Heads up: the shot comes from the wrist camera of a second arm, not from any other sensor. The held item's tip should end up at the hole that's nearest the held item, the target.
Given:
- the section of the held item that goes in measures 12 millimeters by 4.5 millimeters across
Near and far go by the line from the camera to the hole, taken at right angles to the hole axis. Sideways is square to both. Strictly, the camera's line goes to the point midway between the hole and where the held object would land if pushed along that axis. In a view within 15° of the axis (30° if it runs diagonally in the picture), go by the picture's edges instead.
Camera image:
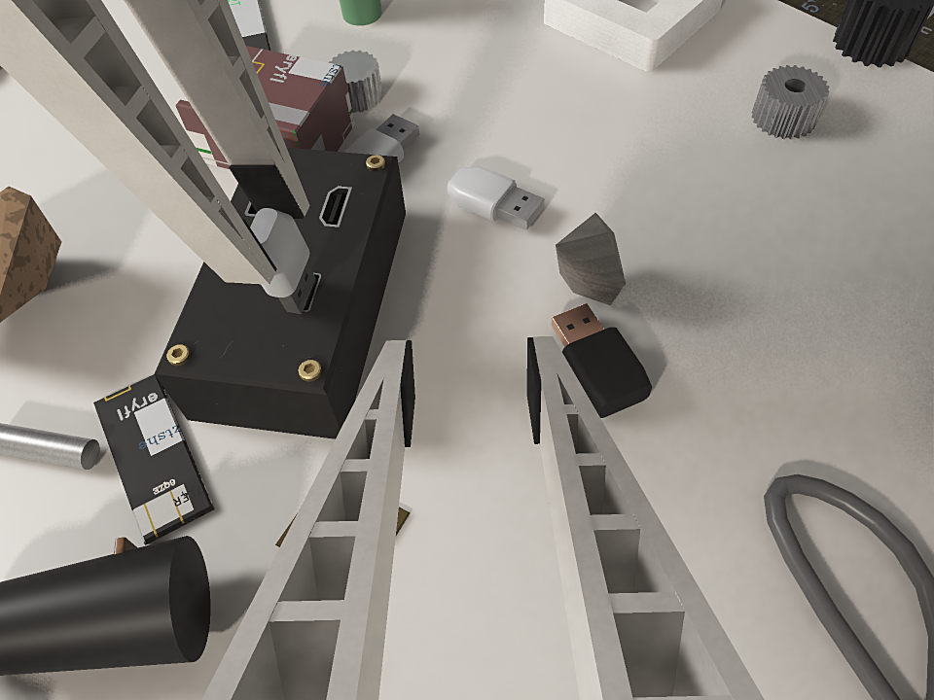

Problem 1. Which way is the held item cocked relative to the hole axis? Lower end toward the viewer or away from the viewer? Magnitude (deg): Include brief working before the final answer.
Lower end at x=301, y=294
30 mm back along its center line: x=264, y=230
If it were straight, that would be at x=274, y=219
The difference has a component of 6.3 px toward the viewer
At about 3.0 px/mm, that's 6.3 / 3.0 = 2.1 mm
Its upper end leans asin(2.1 / 30) = 4° that way, so its lower end points away from the viewer
Answer: away, 4 degrees
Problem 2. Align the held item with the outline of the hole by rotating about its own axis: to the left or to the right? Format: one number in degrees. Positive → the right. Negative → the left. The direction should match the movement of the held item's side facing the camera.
6
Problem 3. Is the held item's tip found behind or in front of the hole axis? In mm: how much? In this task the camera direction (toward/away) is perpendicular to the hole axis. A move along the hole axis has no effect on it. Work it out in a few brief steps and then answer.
Lower end at x=301, y=294, hole at x=305, y=291
Gap along the axis ≈ 0.9 mm
Pushed straight in, it lands at x=302, y=296
Its miss has a component of 4.1 px toward the viewer
Scale that way ≈ 2.81 px/mm
Offset = 4.1 / 2.81 = 1.5 mm
Answer: in front, 1.5 mm
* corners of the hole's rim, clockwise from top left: x=302, y=273, x=320, y=274, x=308, y=310, x=290, y=308
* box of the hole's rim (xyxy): [290, 273, 320, 310]
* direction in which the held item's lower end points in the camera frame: [0.11, 0.46, 0.88]
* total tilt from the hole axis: 7 degrees
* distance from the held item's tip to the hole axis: 1.9 mm
